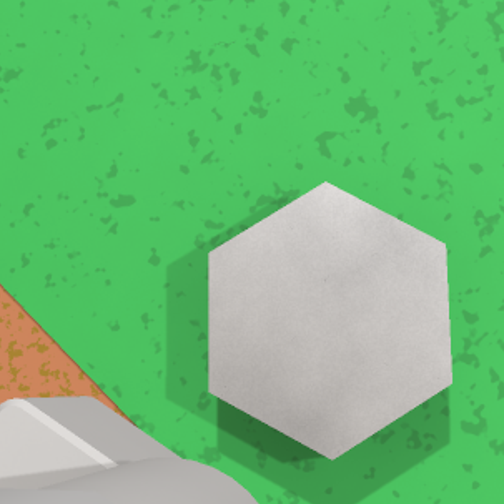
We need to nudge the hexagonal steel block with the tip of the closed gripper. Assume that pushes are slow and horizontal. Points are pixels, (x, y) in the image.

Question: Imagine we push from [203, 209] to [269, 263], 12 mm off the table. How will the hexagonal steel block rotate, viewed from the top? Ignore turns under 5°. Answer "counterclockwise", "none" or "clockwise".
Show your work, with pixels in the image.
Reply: In the image, it goes mostly right.
The center of mass is at [331, 319].
The push's line passes through the center of mass.
Pushing right, through the center of mass, slides it with almost no turn.
Answer: none
